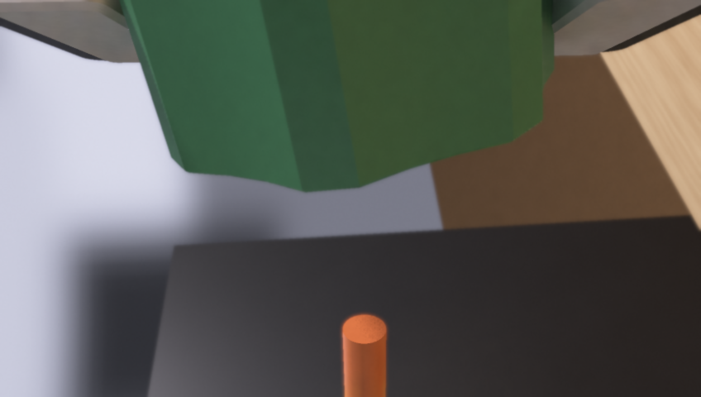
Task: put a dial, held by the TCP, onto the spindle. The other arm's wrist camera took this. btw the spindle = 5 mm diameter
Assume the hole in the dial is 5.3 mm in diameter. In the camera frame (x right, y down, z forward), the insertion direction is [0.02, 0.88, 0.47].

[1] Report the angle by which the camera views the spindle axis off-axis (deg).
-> 50
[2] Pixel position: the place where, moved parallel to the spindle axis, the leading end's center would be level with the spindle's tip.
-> (363, 339)
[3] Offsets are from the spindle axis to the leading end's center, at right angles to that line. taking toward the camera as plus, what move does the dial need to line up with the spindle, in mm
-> -1.9 mm
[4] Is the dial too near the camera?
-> Yes
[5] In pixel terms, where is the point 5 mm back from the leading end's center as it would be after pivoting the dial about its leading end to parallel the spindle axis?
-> (359, 46)
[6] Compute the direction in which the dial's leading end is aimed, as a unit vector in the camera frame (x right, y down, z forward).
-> [0.16, 0.87, 0.47]
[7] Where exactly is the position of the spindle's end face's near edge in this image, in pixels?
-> (364, 343)
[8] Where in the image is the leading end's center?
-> (360, 101)
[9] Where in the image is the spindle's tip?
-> (364, 328)
